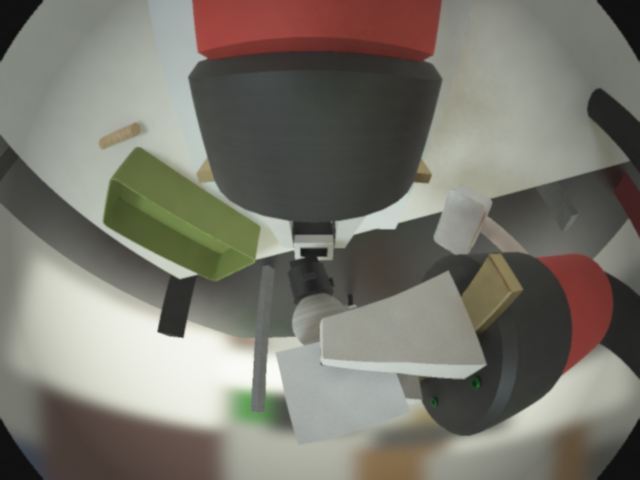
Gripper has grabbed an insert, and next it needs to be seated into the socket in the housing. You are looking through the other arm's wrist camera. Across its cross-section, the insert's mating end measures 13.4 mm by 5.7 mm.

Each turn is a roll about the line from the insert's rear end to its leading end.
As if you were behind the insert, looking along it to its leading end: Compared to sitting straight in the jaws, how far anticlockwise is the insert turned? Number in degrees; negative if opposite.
7.1
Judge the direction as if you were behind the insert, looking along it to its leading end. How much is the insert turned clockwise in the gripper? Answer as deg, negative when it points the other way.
-7.1
